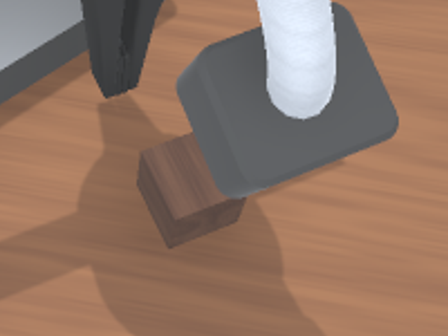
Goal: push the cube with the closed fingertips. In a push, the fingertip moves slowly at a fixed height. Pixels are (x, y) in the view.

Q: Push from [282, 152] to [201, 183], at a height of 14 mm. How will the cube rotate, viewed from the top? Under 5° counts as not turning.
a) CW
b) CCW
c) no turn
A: c
